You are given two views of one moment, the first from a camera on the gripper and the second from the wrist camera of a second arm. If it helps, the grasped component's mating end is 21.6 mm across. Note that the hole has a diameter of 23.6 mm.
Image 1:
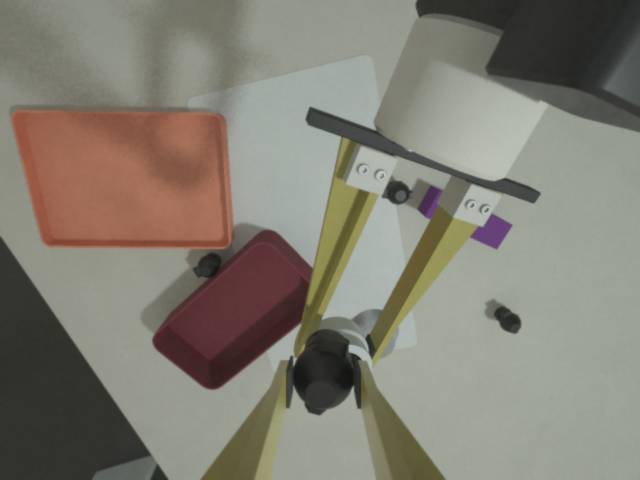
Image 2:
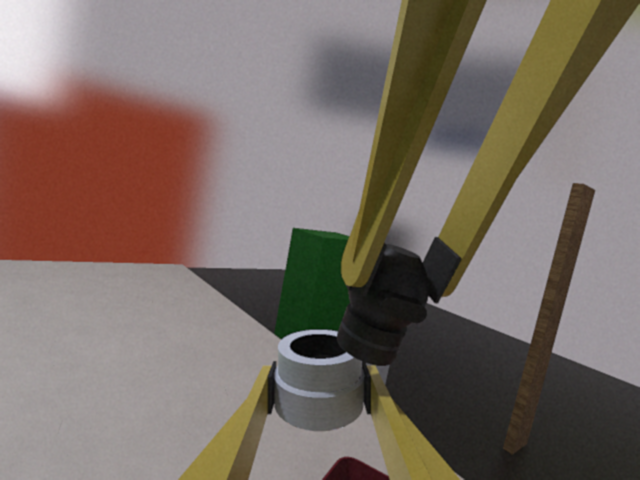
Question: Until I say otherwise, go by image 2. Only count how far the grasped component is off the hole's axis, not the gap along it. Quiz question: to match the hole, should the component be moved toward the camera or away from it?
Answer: Away from it
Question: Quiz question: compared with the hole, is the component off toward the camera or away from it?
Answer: Toward it
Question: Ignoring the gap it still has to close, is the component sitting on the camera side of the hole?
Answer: Yes
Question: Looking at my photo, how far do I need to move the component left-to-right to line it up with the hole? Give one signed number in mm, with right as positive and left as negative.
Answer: -17 mm
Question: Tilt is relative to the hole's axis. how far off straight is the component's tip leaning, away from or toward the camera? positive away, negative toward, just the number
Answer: +3.1°
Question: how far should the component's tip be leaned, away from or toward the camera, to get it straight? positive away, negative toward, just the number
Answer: -3.1°
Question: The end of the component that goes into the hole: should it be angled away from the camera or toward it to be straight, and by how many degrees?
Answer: Toward the camera, 3.1°
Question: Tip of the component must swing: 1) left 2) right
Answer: 2
